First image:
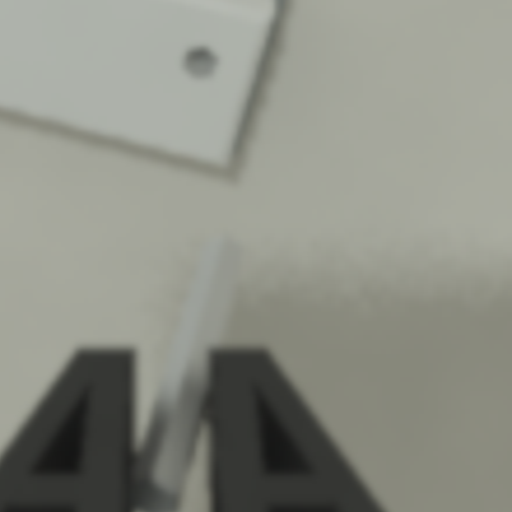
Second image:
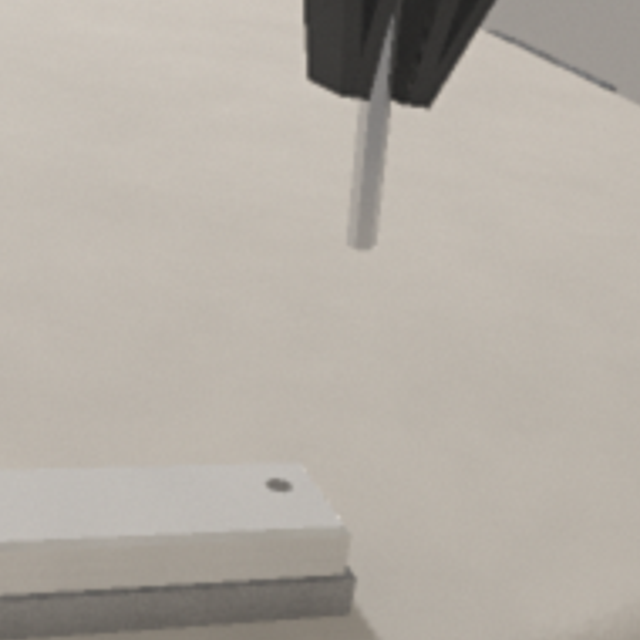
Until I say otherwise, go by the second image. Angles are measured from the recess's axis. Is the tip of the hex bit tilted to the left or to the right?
The tip is tilted to the right.
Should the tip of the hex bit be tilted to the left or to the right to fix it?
The tip should be tilted to the left.
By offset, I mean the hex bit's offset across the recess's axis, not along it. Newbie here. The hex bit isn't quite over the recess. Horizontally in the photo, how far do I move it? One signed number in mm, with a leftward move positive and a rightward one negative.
+6.4 mm
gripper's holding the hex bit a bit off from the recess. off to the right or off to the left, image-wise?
to the right
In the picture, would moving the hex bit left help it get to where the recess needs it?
Yes
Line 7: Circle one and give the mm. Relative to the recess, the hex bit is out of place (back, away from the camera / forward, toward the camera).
Back, away from the camera, 1.1 mm
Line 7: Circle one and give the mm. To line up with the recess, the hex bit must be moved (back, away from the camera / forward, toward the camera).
Forward, toward the camera, 1.1 mm
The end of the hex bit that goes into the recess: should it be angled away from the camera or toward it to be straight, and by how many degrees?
Toward the camera, 2°
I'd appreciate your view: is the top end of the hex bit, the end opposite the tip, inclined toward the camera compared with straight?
Yes
